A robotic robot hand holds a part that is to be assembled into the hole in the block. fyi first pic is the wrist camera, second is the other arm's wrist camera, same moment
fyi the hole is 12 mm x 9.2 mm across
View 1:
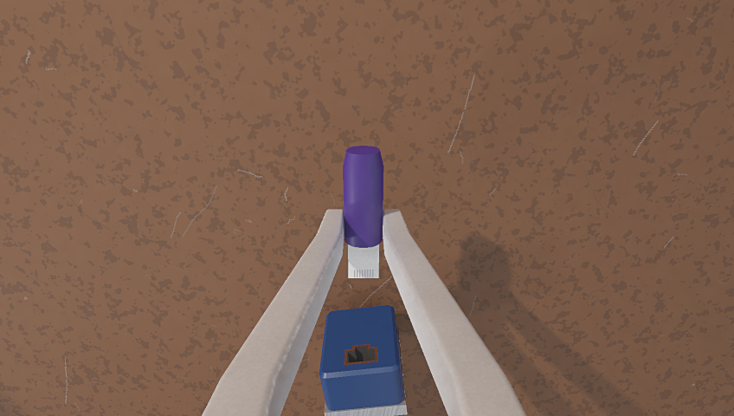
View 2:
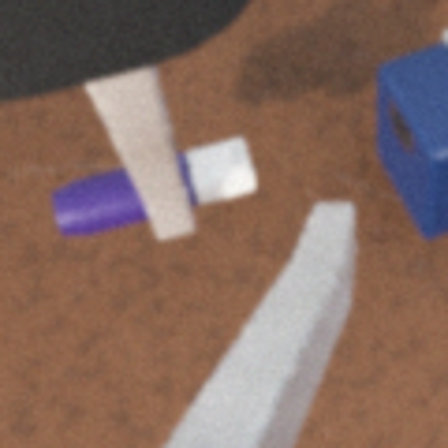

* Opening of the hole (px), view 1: [361, 355]
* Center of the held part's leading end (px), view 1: [363, 274]
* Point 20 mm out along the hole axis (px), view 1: [354, 317]
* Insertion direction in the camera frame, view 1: [0.13, 0.91, 0.40]
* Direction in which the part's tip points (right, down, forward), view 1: [0.00, 0.91, 0.41]
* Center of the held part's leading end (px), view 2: [248, 163]
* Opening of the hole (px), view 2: [401, 127]
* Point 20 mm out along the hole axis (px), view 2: [330, 154]
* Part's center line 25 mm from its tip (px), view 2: [154, 188]
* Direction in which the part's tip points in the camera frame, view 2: [0.95, -0.25, 0.19]
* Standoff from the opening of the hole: 39.8 mm
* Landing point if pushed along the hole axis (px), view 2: [390, 110]
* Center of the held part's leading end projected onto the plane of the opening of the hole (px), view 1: [375, 353]
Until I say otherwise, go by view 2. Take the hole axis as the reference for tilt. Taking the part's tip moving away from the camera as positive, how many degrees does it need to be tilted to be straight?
4°
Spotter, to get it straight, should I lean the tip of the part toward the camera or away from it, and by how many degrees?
Away from the camera, 4°
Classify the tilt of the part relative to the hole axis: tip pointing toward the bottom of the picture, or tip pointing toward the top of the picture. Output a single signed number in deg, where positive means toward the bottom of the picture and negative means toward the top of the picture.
6
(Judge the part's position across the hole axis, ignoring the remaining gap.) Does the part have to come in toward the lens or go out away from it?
in
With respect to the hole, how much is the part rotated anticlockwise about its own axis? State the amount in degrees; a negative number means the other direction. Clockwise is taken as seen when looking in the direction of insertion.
0
